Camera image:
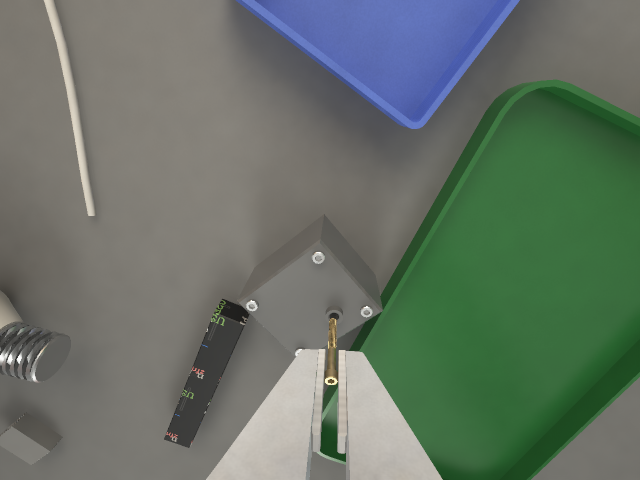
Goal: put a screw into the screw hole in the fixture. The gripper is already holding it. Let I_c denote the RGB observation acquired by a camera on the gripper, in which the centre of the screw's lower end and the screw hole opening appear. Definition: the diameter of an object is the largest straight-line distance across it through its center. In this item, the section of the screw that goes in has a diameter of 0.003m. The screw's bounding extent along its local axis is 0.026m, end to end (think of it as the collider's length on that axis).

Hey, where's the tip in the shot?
[332, 320]
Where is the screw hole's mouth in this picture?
[334, 317]
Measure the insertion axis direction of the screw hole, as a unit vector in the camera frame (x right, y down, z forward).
[0.04, -0.37, 0.93]
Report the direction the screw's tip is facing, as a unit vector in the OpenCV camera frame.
[0.04, -0.52, 0.85]
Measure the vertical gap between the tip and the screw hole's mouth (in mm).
15
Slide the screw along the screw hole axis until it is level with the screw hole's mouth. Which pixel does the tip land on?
[333, 299]
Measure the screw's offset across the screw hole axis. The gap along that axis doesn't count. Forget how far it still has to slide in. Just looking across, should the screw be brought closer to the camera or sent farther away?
farther away
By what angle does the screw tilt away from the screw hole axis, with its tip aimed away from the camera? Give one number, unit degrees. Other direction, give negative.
-10
